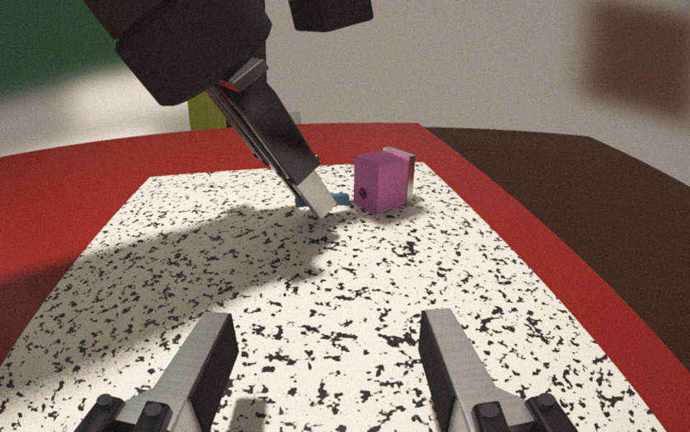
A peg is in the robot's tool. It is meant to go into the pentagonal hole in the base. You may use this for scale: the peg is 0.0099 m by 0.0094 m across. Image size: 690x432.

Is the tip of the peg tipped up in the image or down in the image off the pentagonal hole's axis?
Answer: Down
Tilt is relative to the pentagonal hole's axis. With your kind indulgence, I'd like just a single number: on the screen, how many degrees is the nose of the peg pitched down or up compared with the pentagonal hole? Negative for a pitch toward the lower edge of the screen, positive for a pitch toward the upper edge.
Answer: -12.6°
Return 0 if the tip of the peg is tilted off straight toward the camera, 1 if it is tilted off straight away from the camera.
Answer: 0
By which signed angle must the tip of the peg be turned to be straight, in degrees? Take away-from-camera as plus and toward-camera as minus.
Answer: +6.3°
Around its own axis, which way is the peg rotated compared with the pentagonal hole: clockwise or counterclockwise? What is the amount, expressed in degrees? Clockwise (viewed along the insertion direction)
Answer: Unclear from this view: probably between 32.0° clockwise and 1.0° counterclockwise. A closer look or another angle would help.
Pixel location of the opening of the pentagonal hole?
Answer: (362, 193)
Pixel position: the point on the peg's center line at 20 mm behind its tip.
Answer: (323, 200)
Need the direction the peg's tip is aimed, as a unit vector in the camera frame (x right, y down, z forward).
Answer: [0.90, -0.05, 0.44]
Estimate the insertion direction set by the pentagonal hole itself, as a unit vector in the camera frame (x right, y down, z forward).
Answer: [0.80, -0.26, 0.54]
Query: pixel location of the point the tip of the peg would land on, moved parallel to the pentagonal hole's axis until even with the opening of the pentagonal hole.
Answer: (362, 194)
